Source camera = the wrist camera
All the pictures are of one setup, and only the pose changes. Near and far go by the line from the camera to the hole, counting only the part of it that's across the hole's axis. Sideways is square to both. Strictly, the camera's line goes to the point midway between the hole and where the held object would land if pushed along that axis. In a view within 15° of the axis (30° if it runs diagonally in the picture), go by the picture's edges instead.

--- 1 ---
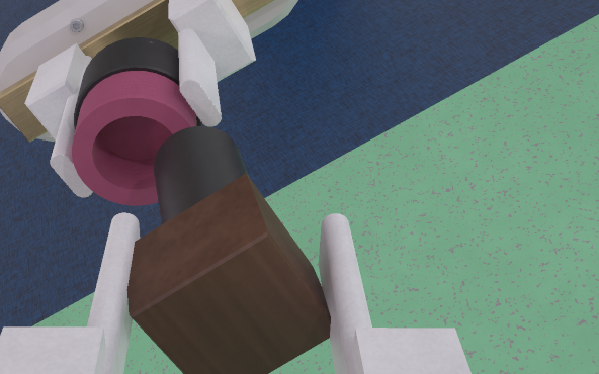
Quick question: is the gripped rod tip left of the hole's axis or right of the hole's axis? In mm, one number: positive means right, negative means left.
15.8
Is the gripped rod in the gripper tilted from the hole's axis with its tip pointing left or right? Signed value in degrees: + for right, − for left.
-6
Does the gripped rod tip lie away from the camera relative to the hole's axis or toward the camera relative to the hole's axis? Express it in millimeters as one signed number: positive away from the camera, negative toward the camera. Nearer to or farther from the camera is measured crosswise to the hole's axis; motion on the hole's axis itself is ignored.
-3.1
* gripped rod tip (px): (197,165)
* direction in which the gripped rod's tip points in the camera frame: [-0.18, -0.41, 0.90]
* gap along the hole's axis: 10.6 mm

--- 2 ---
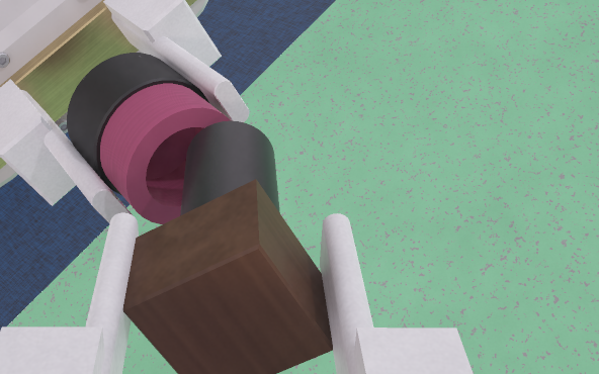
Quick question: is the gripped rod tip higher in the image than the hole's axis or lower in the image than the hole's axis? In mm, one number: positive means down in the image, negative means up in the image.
-8.9
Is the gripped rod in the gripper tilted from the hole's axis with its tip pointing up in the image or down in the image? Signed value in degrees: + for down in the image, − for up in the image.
-25
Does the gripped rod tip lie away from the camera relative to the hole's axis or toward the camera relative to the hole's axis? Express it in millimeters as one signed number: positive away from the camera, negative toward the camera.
2.9
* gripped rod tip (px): (230,159)
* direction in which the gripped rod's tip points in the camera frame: [0.00, -0.45, 0.89]
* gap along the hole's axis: 7.1 mm

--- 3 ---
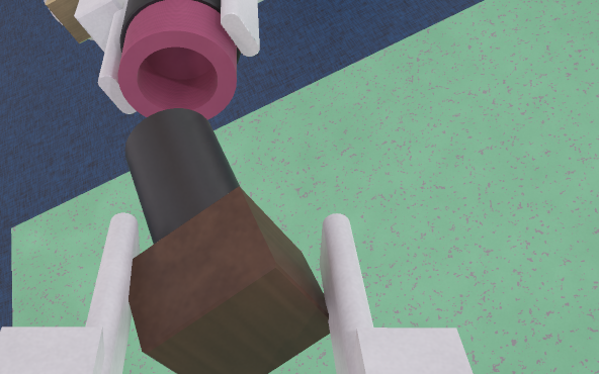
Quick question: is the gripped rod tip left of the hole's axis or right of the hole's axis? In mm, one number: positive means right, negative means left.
-0.3
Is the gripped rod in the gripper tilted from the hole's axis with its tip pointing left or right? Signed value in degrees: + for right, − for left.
-18
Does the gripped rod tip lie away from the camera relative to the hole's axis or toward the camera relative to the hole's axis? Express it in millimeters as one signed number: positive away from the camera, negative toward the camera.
-3.1
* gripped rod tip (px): (169,144)
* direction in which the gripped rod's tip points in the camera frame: [-0.32, -0.57, 0.76]
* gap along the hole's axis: 30.0 mm

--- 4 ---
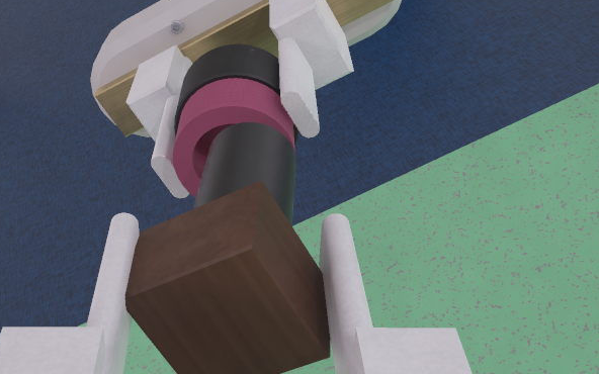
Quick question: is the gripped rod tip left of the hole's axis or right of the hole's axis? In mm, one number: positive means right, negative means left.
4.6
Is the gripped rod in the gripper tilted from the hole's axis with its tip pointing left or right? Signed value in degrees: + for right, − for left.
4
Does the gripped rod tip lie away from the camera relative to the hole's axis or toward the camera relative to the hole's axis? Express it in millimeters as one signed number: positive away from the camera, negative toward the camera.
-7.6
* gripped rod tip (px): (251,160)
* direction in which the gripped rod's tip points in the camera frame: [0.11, -0.44, 0.89]
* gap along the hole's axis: 11.7 mm

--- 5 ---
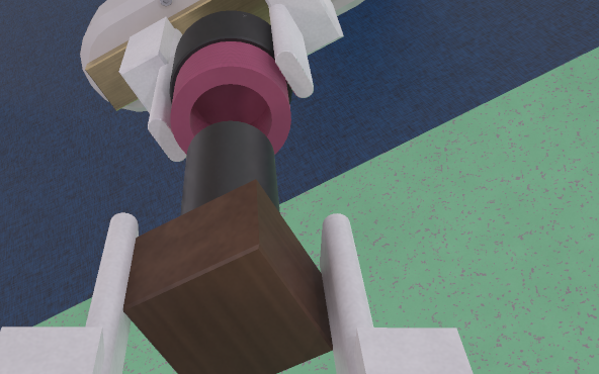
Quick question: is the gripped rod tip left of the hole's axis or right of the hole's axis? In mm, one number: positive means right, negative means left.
0.0
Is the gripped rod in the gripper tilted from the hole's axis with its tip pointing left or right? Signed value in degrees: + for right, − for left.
0
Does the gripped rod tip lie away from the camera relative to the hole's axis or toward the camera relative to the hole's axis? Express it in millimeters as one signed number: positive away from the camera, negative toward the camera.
0.0
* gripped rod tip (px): (230,159)
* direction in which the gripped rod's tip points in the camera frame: [0.00, -0.45, 0.89]
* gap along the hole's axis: 19.4 mm

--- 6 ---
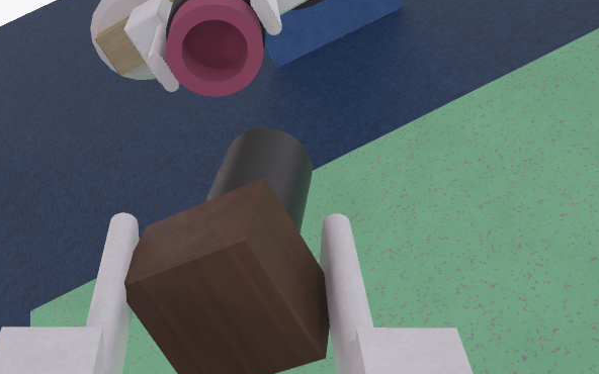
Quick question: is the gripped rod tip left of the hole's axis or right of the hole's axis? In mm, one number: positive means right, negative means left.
14.7
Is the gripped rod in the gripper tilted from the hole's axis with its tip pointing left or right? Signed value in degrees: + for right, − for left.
12
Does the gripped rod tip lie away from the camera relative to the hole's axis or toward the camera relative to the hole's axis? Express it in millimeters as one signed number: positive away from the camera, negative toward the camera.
5.6
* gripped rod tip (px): (268,167)
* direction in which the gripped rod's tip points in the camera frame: [0.20, -0.39, 0.90]
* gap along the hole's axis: 72.2 mm

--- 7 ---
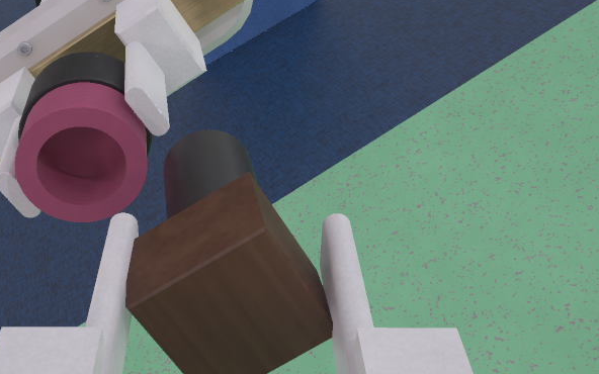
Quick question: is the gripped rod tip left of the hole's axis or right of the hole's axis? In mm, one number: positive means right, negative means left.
31.3
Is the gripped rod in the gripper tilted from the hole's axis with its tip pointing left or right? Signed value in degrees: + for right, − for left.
0
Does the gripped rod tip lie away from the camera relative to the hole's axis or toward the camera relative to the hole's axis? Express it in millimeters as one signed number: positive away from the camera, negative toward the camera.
-1.1
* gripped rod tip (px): (207,169)
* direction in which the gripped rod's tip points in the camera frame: [-0.13, -0.38, 0.92]
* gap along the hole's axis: 6.1 mm

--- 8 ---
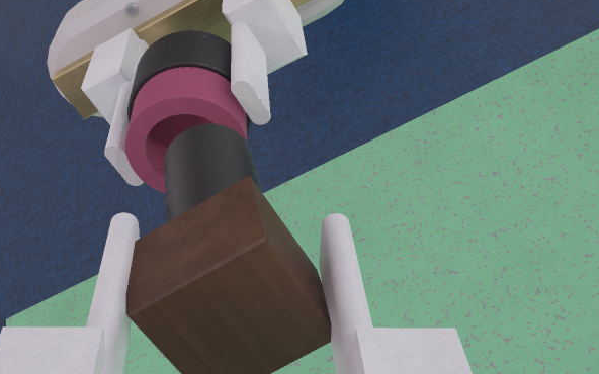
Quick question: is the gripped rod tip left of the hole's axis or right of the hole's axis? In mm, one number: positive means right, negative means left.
5.8
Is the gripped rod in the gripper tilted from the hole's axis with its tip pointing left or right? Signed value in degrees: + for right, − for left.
-7
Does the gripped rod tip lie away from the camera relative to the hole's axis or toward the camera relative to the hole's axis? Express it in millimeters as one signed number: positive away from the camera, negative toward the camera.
-6.7
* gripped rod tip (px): (208,162)
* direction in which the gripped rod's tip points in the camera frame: [-0.12, -0.43, 0.90]
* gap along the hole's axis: 14.7 mm
